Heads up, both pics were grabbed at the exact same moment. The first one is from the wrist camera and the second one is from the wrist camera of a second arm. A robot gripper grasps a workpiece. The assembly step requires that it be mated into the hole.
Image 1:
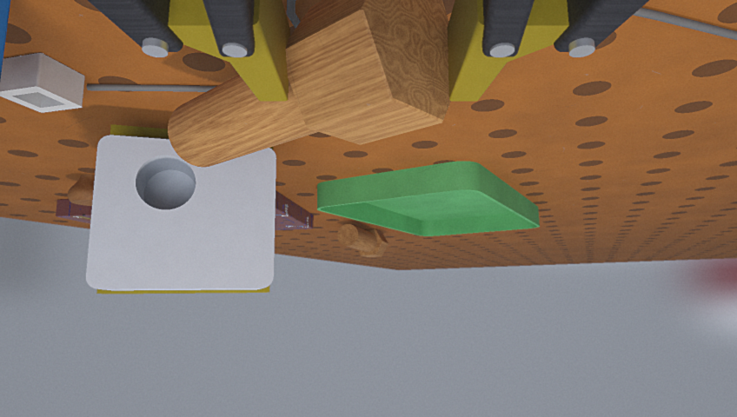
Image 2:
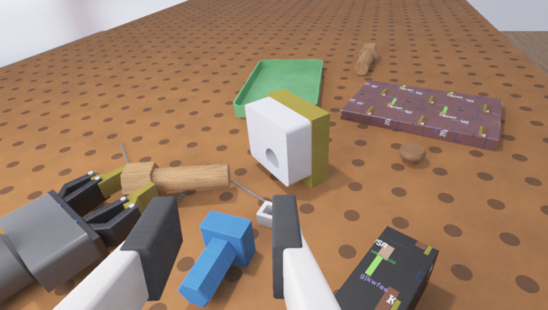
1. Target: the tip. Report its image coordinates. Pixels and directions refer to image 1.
[199, 134]

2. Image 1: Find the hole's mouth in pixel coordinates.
[166, 182]

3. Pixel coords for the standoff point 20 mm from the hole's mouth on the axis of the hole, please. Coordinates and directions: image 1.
[161, 171]

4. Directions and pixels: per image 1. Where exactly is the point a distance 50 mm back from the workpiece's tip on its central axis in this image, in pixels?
[279, 101]

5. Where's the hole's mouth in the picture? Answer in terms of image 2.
[272, 159]

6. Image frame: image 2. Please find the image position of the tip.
[229, 175]

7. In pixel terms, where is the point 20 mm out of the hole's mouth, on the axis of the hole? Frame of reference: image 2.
[255, 166]

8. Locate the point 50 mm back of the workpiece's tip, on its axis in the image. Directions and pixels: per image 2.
[181, 178]

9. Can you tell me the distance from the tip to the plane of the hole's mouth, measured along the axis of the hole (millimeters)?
44.7 mm

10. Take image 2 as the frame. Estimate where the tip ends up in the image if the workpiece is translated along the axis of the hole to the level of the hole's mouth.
[265, 159]

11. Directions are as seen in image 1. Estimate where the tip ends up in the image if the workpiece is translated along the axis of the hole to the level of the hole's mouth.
[202, 165]

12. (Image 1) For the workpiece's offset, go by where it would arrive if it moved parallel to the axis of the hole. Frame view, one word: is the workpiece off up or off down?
up

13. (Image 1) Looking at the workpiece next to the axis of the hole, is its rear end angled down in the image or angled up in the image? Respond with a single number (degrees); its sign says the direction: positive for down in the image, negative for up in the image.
+1

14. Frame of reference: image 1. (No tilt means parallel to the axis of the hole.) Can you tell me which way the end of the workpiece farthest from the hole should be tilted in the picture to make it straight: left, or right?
Left

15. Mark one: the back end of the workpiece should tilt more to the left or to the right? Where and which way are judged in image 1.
left
